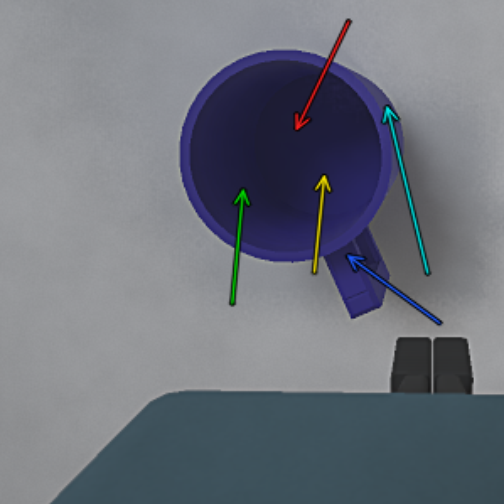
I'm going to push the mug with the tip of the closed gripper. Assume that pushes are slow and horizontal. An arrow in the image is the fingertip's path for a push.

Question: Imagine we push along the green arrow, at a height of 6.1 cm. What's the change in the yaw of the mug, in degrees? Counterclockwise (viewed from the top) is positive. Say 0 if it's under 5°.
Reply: -22
